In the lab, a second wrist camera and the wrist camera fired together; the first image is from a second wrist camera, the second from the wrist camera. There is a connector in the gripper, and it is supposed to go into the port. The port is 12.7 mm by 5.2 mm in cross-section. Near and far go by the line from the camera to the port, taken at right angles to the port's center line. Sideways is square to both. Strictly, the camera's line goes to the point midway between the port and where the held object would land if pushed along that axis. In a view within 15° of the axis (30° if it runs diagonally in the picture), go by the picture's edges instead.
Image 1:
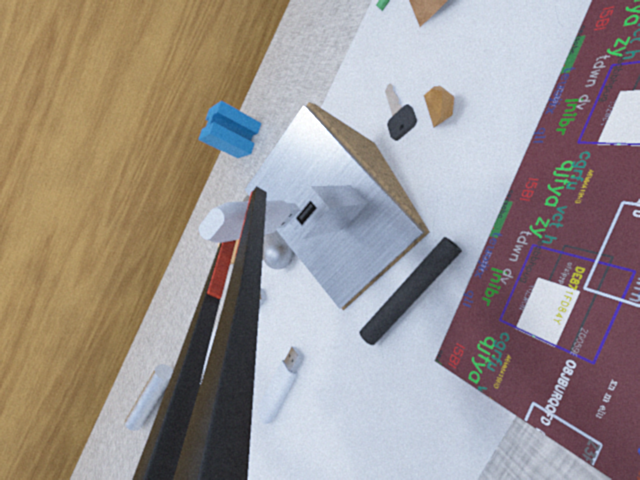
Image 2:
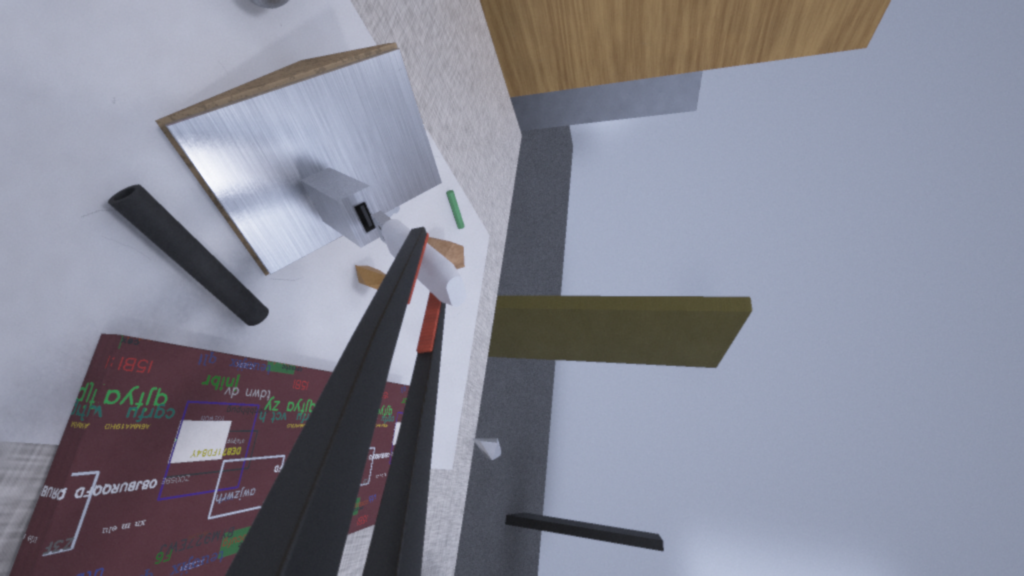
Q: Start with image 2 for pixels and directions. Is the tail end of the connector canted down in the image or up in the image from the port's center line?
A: down
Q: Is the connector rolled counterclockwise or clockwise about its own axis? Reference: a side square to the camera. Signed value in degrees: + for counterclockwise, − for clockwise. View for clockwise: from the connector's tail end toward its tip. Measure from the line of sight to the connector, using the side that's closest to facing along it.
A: -23
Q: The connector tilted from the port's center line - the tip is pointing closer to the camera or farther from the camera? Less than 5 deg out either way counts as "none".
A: none
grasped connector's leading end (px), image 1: x=289, y=215
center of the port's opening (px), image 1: x=306, y=213
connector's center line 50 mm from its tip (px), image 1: x=219, y=223
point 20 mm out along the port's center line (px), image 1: x=281, y=216
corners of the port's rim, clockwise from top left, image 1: x=310, y=200, x=317, y=208, x=301, y=226, x=295, y=218
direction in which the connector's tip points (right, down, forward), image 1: [0.40, -0.11, 0.91]
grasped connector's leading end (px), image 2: x=380, y=225
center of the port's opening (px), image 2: x=365, y=217
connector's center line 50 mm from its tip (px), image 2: x=450, y=285
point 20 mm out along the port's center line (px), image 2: x=388, y=230
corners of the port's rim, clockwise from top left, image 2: x=353, y=206, x=364, y=201, x=376, y=227, x=366, y=233
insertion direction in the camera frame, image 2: [-0.67, -0.36, 0.65]
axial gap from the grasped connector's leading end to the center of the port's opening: 13.4 mm
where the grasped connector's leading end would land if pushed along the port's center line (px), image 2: x=365, y=216
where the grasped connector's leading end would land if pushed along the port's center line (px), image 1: x=305, y=213
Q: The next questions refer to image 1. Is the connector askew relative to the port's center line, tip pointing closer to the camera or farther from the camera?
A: farther
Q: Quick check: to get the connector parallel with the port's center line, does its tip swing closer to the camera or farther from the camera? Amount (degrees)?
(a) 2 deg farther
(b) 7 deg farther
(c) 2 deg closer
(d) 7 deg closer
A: d
